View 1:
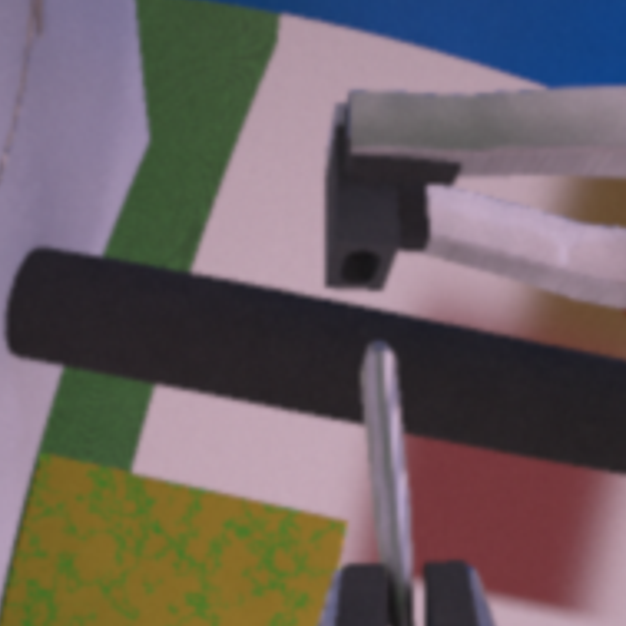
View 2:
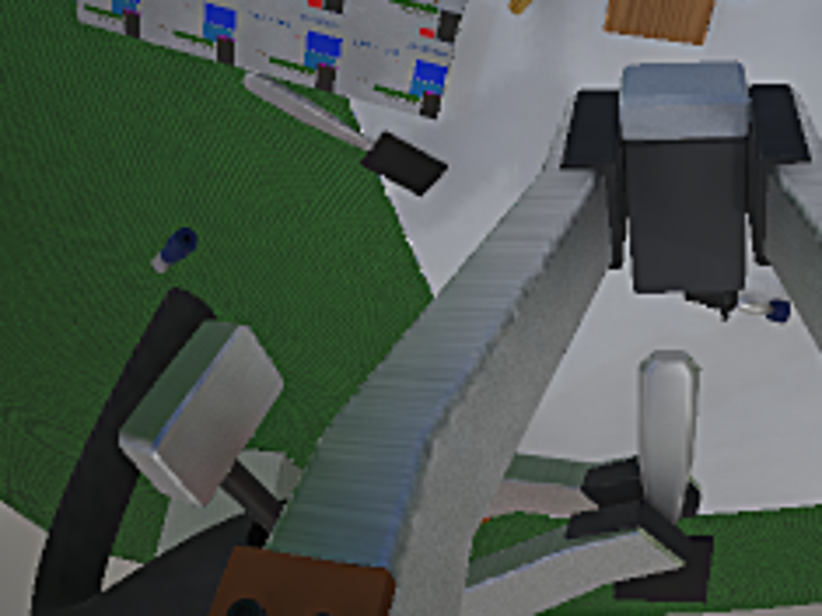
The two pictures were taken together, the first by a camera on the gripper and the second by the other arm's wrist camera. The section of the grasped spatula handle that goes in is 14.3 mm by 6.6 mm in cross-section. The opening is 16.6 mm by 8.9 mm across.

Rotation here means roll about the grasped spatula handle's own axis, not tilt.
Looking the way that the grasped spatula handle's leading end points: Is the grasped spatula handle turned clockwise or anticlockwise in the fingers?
Clockwise
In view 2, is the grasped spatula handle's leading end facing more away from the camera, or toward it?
Toward
